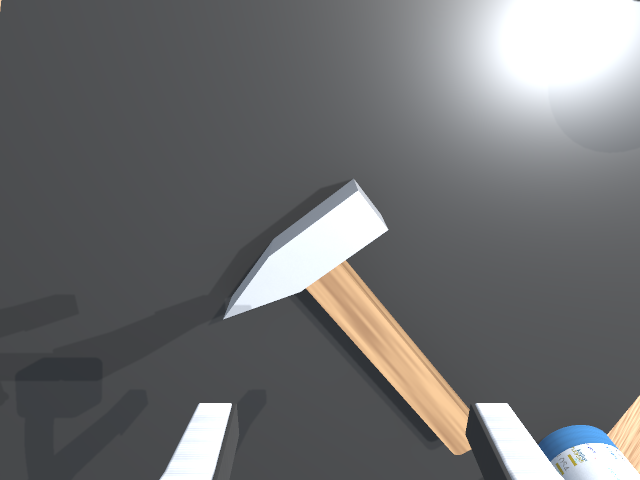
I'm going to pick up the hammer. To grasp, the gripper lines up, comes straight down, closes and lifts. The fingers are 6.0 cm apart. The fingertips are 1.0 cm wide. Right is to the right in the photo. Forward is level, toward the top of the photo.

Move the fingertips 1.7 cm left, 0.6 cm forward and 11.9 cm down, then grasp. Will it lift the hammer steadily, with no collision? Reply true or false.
false

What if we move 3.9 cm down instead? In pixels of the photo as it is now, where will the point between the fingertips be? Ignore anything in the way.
(343, 333)

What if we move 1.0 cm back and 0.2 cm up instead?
(352, 453)

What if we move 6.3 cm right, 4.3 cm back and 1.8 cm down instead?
(529, 473)
